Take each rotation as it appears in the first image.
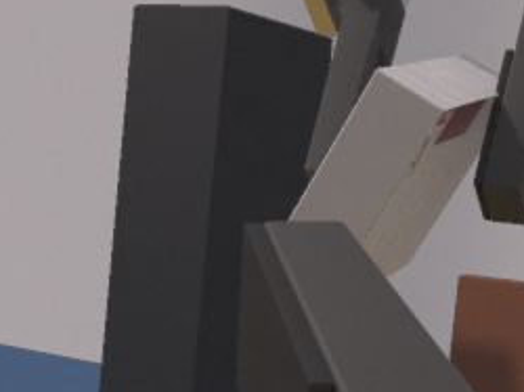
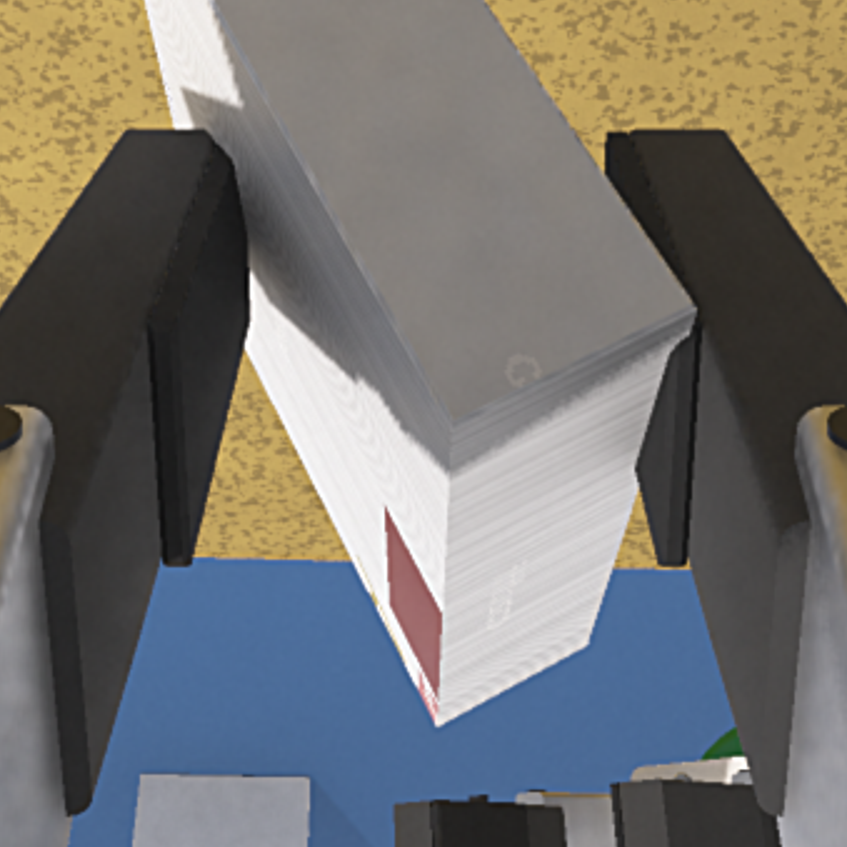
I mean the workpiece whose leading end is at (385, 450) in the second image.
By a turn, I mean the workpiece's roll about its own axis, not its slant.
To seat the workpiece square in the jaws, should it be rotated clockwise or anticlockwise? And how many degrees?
anticlockwise, 28 degrees
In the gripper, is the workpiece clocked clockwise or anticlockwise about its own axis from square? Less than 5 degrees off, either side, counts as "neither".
clockwise
